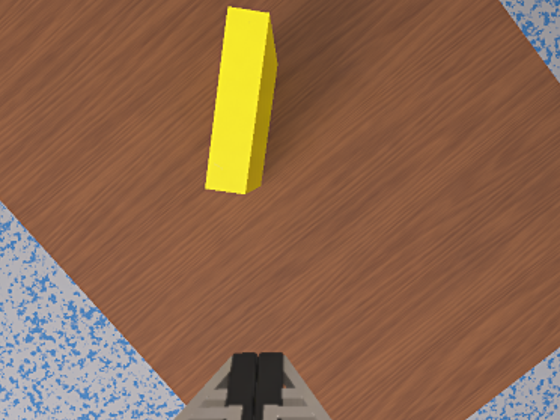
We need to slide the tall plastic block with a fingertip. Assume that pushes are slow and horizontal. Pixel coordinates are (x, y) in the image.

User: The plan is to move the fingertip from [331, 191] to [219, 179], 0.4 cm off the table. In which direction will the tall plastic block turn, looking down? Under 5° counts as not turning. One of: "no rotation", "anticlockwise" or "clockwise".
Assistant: clockwise
